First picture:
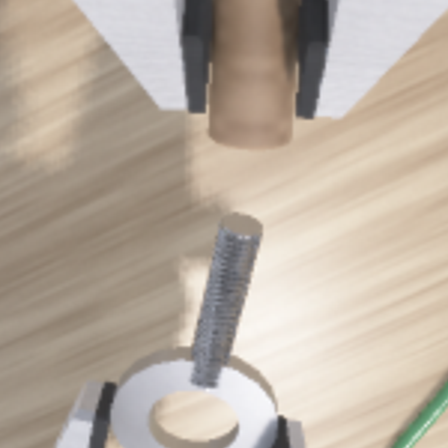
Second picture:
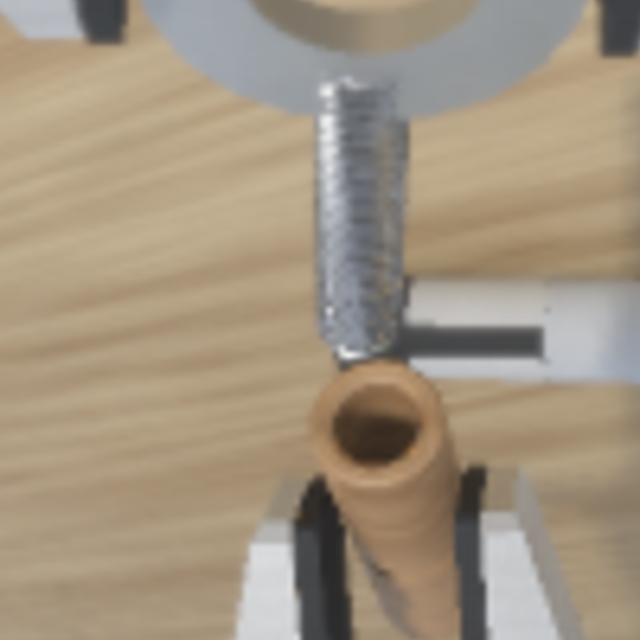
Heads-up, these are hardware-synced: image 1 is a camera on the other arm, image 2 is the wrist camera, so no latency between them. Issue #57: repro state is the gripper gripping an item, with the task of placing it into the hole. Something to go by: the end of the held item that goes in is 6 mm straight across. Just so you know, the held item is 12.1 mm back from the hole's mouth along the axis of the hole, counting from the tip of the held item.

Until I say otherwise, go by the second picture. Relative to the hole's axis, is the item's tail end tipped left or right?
Right
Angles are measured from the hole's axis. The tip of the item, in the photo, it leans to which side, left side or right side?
left
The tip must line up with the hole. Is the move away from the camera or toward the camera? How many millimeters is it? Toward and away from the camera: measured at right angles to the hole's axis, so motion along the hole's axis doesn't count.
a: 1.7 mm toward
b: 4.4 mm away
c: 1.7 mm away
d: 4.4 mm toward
a
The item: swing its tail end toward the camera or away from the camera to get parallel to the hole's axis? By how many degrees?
Toward, 7°
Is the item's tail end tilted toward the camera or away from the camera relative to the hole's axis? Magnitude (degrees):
Away, 7°
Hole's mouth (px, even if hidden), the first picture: [249, 139]
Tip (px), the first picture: [242, 223]
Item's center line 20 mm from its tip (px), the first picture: [213, 340]
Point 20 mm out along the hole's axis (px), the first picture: [241, 284]
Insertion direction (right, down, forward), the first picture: [0.02, -0.92, -0.38]
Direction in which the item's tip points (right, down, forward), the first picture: [0.15, -0.83, -0.54]
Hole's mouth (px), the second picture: [376, 420]
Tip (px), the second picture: [357, 324]
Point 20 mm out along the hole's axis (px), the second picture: [334, 298]
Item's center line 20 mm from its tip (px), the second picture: [361, 131]
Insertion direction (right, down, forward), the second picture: [0.21, 0.45, 0.87]
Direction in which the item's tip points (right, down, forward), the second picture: [0.05, 0.60, 0.80]
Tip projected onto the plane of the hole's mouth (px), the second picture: [381, 396]
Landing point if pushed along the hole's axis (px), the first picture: [246, 134]
